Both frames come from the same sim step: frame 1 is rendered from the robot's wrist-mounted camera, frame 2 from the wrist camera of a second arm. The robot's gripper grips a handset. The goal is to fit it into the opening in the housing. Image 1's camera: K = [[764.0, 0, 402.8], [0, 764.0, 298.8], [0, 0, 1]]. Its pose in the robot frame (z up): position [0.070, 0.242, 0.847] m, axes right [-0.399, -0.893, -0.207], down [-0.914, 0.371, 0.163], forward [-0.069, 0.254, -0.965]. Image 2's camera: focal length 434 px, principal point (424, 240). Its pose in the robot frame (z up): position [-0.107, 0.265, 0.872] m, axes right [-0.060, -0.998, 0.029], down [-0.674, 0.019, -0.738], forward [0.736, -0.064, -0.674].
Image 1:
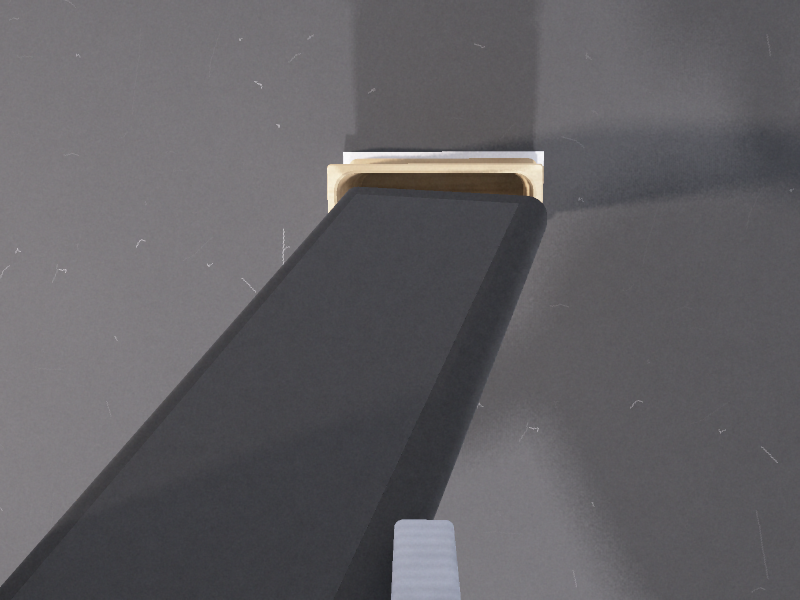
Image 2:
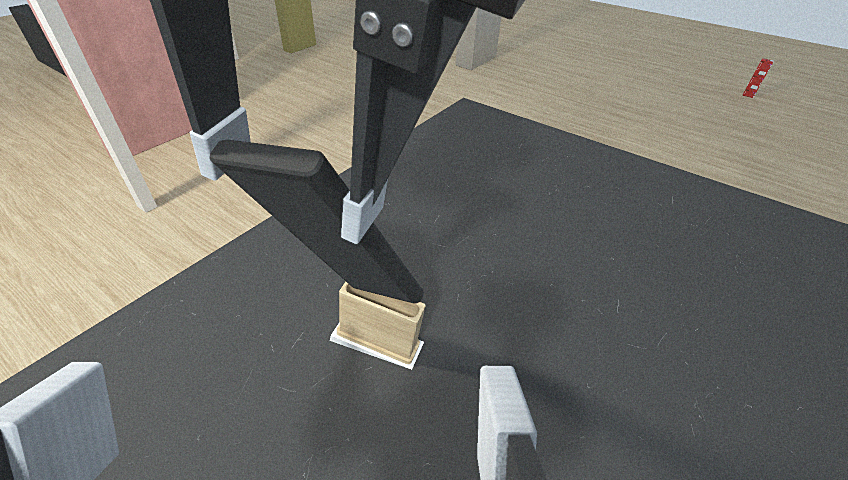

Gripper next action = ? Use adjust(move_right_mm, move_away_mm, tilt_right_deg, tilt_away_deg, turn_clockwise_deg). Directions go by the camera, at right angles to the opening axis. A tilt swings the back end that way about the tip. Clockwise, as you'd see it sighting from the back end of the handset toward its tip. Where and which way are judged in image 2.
adjust(-1.9, 3.6, 22, 19, 1)
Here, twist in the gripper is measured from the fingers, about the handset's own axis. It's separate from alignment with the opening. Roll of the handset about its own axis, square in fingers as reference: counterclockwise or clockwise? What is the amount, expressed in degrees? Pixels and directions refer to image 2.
counterclockwise, 6°
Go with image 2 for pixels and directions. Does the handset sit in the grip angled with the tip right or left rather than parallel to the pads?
right
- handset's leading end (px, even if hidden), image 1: (442, 209)
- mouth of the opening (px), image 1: (433, 195)
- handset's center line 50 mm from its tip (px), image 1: (365, 332)
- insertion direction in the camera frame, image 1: [0.09, -0.17, 0.98]
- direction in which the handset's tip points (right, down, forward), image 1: [0.33, -0.55, 0.77]
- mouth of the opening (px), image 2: (382, 297)
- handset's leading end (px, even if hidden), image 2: (386, 288)
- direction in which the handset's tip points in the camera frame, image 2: [0.25, 0.45, 0.86]
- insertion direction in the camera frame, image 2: [-0.14, 0.70, 0.70]
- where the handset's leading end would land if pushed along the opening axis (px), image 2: (385, 302)
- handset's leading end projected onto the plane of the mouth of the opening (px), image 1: (445, 207)
